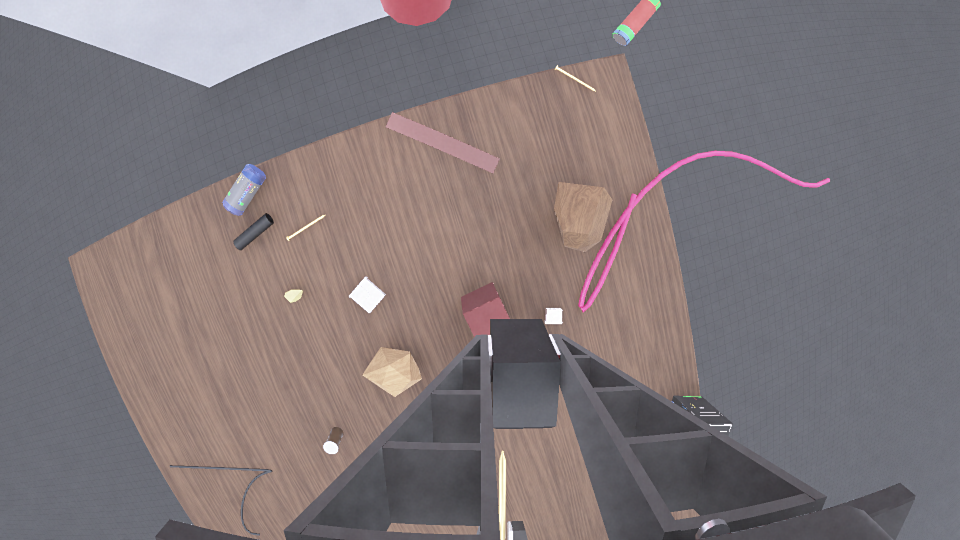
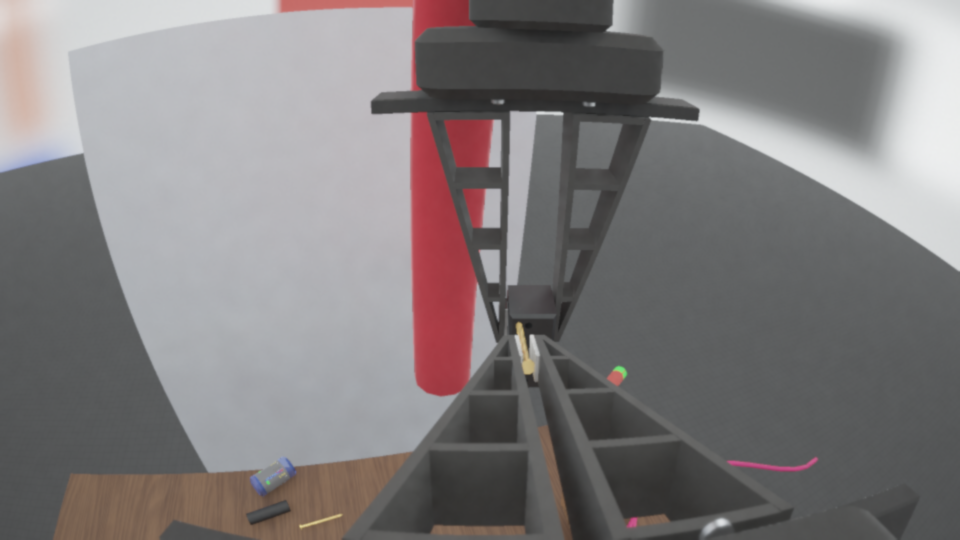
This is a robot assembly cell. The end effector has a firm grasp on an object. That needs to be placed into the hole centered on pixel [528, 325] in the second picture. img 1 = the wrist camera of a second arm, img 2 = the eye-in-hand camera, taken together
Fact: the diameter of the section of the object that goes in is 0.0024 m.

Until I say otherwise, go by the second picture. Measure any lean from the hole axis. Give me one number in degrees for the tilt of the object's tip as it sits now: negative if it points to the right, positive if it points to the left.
+3°
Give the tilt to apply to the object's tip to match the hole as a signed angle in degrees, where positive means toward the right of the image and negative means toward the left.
+3°
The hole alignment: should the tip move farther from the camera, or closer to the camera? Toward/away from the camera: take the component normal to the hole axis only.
farther
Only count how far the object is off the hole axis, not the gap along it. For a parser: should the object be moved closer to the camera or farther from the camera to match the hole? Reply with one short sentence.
It should be moved farther from the camera.
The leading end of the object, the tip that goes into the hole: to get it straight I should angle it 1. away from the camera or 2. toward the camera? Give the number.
2
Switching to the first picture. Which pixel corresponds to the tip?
(502, 450)
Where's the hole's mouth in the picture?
(517, 422)
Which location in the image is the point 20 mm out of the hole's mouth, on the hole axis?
(515, 469)
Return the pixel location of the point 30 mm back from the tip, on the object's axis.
(501, 530)
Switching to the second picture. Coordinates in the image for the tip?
(518, 322)
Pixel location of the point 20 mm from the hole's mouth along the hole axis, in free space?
(532, 355)
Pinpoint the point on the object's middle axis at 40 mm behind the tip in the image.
(526, 360)
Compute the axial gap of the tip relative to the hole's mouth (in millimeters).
7 mm
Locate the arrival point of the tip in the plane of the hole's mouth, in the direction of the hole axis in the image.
(517, 313)
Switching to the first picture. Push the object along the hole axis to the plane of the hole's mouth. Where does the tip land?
(502, 433)
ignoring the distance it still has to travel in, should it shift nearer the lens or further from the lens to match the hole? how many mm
further from the lens, 8 mm
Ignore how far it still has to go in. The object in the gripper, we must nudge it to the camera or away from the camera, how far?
Away from the camera, 8 mm.
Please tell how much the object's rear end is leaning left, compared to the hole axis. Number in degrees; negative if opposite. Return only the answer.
-1
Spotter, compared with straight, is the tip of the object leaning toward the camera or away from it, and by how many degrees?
Away from the camera, 19°
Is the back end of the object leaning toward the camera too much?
Yes
